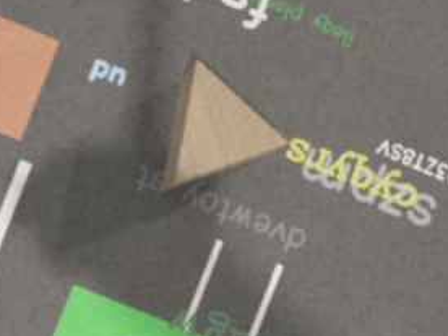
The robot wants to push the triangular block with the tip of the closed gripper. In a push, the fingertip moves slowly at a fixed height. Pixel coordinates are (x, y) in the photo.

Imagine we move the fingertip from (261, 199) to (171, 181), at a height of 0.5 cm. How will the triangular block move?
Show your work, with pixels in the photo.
In the photo, it goes mostly left.
The center of mass is at (210, 135). Projected to the push's height, it's at (205, 140).
The push's line passes below the center of mass.
Pushing left, below the center of mass, turns it clockwise.
Answer: It slides, and turns clockwise by about 15° (seen from above).
